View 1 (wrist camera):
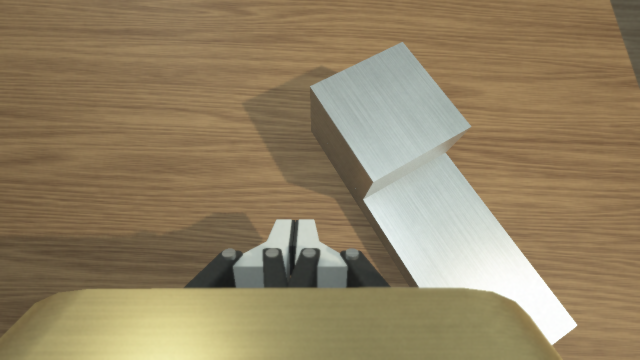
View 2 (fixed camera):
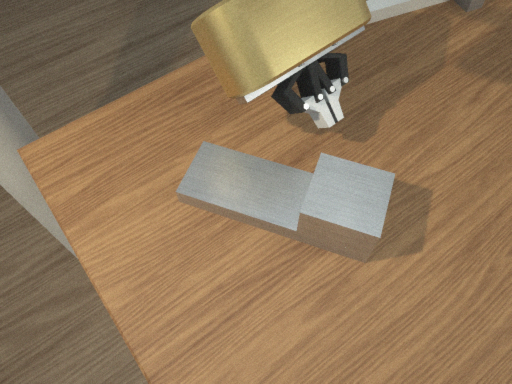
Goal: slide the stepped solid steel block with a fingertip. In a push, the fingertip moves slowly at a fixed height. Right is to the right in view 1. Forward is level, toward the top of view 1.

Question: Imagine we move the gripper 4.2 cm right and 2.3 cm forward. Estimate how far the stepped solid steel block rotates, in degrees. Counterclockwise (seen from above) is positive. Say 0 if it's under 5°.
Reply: 0

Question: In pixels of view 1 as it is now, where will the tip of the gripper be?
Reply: (387, 185)

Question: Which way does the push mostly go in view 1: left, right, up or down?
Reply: right

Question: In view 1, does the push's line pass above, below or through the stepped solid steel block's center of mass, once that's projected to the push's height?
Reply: Through it
